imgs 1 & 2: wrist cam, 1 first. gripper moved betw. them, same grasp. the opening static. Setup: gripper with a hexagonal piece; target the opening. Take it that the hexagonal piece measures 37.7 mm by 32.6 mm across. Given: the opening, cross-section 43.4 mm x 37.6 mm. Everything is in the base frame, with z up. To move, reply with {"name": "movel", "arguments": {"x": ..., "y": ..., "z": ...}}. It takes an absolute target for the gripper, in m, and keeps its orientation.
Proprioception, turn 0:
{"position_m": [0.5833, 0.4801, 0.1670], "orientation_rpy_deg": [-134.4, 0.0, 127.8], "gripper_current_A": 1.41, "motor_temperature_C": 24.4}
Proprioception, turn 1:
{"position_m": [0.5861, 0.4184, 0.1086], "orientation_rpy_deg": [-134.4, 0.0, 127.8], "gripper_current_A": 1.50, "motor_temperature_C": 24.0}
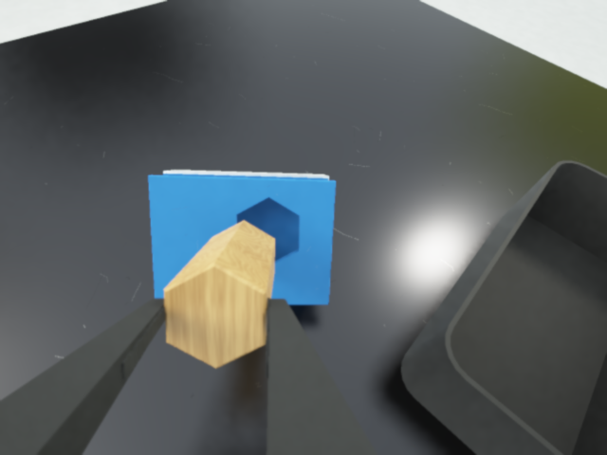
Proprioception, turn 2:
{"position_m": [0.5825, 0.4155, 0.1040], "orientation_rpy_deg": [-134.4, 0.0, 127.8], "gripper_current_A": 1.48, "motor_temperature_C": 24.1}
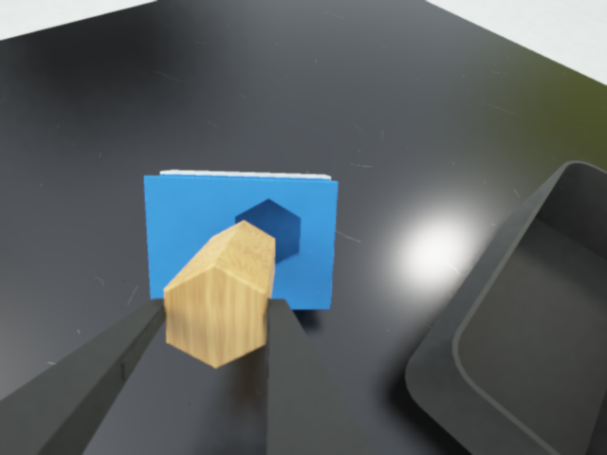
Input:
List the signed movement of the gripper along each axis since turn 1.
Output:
[-0.0036, -0.0029, -0.0046]

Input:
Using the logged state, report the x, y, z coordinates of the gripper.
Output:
[0.5825, 0.4155, 0.1040]
